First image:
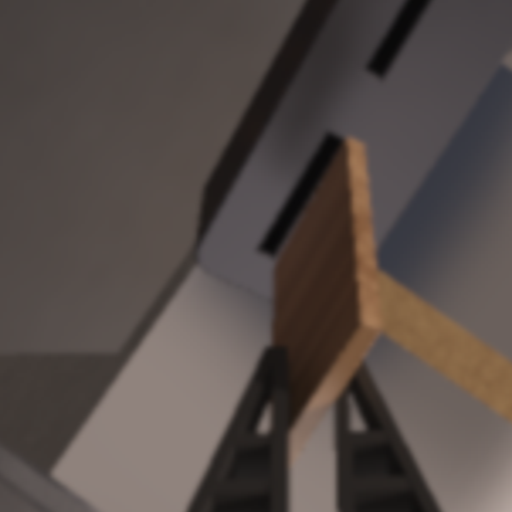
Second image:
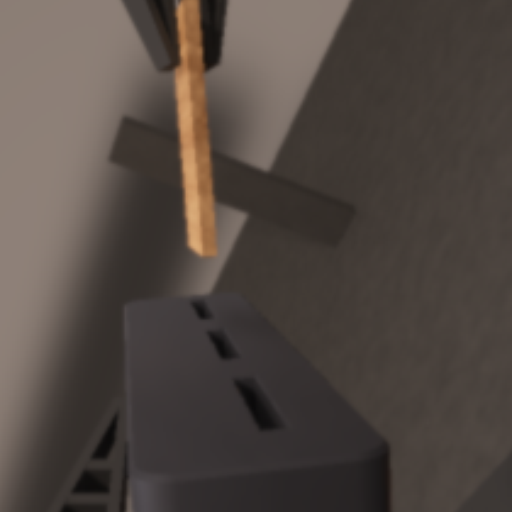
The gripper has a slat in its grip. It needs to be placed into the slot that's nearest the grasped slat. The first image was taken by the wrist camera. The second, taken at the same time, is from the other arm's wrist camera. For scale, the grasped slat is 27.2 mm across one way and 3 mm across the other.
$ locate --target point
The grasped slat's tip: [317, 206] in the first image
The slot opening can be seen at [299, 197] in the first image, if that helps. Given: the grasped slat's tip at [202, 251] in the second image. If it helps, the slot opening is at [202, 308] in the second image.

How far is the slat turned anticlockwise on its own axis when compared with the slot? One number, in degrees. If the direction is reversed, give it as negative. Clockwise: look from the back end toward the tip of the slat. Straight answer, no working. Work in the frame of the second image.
1

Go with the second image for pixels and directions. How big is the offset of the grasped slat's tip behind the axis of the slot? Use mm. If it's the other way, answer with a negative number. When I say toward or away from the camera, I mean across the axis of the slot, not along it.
-7.2

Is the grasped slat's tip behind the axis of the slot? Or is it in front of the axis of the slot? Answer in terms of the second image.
in front

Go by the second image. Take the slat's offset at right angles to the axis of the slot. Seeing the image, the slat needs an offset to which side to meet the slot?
The left

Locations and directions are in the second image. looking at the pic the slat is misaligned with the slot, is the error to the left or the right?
to the right

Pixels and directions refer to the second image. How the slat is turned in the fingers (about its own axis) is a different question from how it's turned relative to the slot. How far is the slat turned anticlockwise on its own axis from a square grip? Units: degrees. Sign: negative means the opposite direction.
-27
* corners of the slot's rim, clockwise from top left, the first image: [327, 132], [344, 140], [272, 258], [256, 251]
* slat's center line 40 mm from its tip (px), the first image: [321, 355]
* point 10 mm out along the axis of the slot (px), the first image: [299, 227]
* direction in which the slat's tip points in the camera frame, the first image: [-0.03, -0.58, 0.82]
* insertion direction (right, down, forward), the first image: [-0.03, -0.58, 0.82]
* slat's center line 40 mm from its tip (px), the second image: [187, 59]
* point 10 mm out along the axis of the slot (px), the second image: [199, 265]
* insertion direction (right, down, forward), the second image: [0.07, 0.97, 0.23]
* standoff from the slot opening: 14.0 mm
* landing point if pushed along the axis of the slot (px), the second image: [207, 313]
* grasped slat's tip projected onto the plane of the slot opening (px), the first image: [316, 165]
